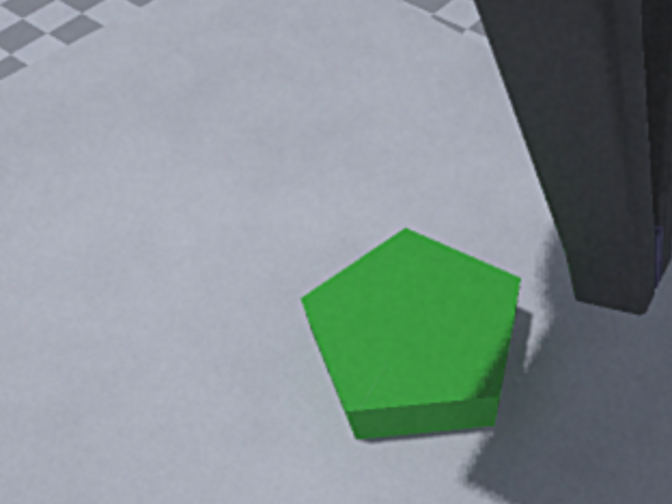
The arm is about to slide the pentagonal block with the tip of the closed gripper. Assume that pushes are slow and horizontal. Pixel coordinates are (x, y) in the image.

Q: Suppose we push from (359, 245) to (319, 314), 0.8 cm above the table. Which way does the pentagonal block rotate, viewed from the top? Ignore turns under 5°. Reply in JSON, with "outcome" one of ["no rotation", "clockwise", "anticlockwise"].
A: {"outcome": "anticlockwise"}

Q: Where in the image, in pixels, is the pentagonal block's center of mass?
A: (415, 334)

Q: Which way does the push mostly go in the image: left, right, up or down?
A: down
